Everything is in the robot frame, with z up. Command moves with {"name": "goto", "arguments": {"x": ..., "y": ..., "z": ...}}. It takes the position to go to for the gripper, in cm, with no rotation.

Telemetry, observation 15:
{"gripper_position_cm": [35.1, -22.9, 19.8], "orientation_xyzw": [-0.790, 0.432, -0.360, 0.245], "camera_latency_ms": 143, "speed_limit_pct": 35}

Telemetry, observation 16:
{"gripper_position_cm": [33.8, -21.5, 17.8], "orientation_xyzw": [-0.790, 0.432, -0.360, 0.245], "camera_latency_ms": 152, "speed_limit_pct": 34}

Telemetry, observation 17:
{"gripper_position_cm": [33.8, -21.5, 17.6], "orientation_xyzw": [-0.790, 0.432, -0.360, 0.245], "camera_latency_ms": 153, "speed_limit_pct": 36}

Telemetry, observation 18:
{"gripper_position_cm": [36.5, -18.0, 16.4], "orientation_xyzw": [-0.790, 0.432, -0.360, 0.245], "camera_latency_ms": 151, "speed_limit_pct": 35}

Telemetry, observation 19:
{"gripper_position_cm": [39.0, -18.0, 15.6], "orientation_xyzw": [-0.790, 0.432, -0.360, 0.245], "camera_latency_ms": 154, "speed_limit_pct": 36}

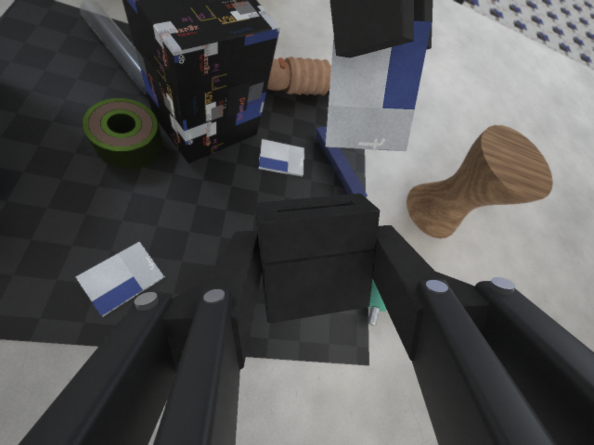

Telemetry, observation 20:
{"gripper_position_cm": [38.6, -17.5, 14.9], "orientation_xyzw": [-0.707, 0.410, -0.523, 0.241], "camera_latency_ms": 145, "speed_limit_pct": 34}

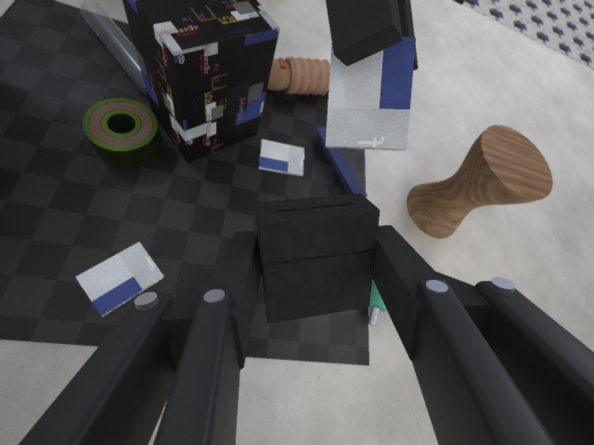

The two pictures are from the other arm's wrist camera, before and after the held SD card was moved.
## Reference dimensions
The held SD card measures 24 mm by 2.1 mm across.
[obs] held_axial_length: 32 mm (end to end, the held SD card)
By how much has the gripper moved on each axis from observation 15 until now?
[3.5, 5.4, -4.9]
